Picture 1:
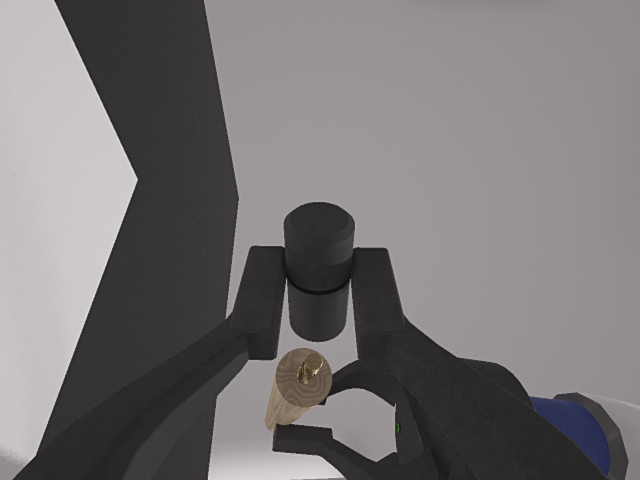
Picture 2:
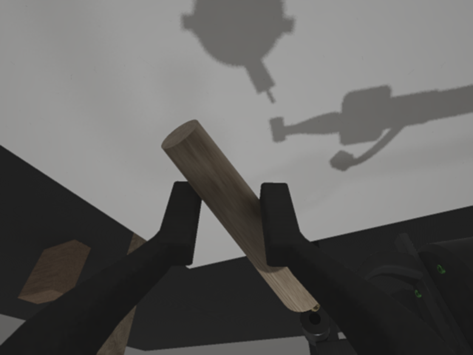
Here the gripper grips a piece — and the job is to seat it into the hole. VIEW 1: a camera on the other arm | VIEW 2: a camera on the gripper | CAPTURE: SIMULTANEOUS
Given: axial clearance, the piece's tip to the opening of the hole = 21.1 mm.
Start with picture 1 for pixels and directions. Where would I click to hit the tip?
[314, 361]

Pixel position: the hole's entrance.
[317, 319]

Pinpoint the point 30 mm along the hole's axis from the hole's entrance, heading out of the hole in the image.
[316, 374]

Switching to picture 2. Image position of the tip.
[314, 305]

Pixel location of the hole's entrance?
[314, 318]

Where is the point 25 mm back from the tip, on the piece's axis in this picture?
[295, 282]

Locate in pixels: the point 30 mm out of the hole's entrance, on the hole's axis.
[312, 303]

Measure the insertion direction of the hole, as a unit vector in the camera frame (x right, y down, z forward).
[0.25, 0.64, 0.73]

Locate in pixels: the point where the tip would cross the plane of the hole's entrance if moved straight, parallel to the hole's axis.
[315, 316]

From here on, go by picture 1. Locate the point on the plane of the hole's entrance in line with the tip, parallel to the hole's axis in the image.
[314, 320]

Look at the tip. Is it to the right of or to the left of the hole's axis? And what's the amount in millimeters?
1.1 mm left

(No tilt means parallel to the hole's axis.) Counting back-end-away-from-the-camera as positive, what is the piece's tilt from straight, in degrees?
15.6 degrees

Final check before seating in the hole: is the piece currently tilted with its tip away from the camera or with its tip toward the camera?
It is tilted with its tip 15.6° toward the camera.

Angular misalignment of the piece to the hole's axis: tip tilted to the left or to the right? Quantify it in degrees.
11.3° right

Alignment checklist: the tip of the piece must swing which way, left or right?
left

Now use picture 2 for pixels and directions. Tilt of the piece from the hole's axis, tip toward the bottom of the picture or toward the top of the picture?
Down

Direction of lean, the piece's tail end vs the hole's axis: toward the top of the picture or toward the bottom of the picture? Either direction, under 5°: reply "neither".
Up

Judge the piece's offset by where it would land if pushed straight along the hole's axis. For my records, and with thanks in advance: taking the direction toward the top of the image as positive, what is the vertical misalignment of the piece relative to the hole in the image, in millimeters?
+1.1 mm

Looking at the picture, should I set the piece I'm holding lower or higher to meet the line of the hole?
lower

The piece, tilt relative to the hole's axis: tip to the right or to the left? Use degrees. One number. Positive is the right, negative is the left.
+16.0
